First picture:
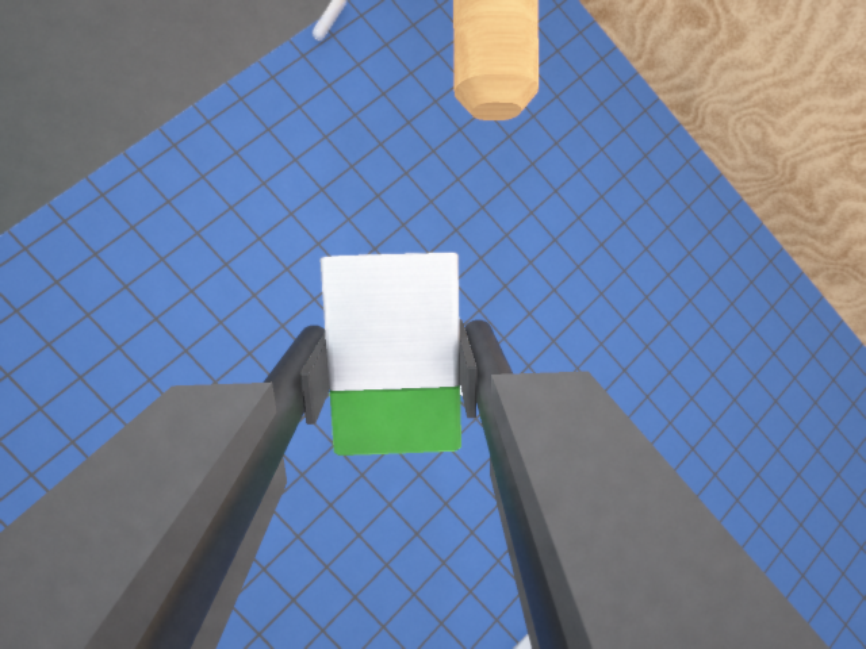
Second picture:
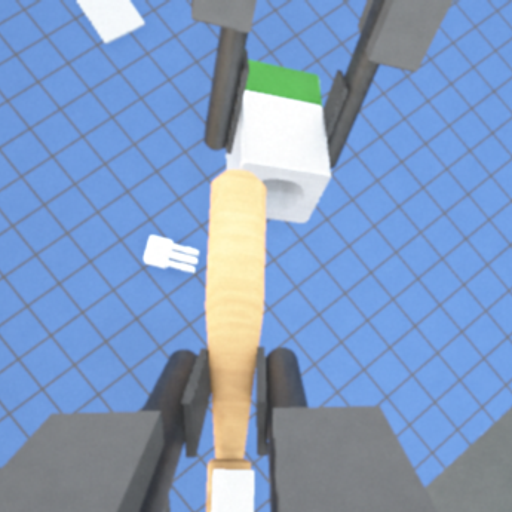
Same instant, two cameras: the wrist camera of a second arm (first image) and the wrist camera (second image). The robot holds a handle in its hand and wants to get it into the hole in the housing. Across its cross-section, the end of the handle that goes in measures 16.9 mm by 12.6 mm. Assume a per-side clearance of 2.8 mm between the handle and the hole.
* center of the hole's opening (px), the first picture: (392, 254)
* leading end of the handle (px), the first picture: (496, 111)
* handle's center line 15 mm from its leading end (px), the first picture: (495, 37)
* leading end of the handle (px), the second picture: (239, 176)
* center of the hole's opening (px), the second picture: (277, 194)
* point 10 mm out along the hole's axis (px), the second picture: (278, 214)
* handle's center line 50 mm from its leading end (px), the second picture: (233, 332)
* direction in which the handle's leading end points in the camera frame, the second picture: [0.01, -0.98, 0.22]
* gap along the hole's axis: 28 mm
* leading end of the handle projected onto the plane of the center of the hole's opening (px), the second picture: (237, 108)
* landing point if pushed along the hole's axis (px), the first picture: (496, 253)
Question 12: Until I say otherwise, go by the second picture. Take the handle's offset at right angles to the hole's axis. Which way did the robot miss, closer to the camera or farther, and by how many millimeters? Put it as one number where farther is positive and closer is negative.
-43 mm
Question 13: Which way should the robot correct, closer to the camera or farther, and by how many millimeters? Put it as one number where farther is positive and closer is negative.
+43 mm
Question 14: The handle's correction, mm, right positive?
13 mm
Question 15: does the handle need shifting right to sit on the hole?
yes
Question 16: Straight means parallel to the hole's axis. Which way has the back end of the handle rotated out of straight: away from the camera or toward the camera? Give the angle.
Away from the camera, 9.0°
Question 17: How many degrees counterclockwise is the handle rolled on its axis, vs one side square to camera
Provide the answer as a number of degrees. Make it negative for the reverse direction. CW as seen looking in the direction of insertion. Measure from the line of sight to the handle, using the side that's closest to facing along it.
-9.3
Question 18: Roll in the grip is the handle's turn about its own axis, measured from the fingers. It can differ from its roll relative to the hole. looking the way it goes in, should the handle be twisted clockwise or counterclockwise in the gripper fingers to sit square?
counterclockwise
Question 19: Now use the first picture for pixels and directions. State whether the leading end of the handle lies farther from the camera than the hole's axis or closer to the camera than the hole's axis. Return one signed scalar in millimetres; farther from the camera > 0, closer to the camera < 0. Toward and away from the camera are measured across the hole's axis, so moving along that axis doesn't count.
-37
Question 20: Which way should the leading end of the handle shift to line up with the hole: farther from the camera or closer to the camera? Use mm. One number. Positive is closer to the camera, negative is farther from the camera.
-37
